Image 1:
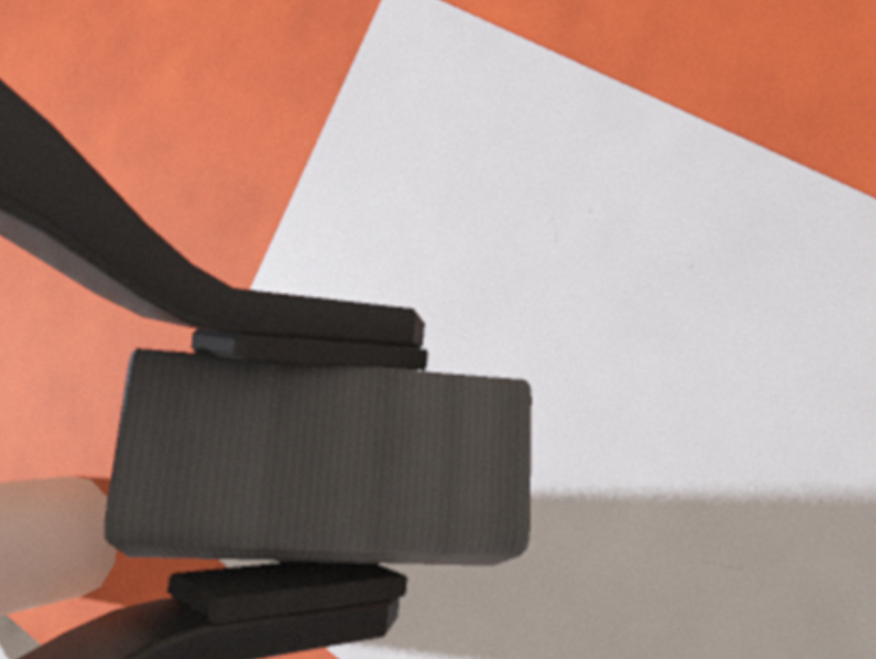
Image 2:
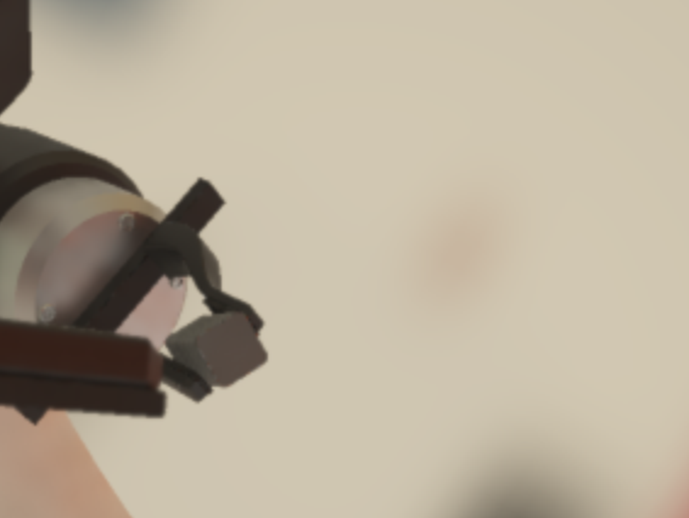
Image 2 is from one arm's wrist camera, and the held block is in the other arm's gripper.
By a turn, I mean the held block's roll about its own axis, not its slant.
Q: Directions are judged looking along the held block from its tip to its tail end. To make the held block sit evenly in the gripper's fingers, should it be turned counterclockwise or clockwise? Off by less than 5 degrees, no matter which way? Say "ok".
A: counterclockwise
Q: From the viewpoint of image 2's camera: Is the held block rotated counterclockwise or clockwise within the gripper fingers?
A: clockwise
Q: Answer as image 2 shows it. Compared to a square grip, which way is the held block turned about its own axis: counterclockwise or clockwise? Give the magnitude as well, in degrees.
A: clockwise, 18.2 degrees
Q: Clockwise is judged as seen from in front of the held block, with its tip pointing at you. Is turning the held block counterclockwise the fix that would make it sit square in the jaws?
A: yes
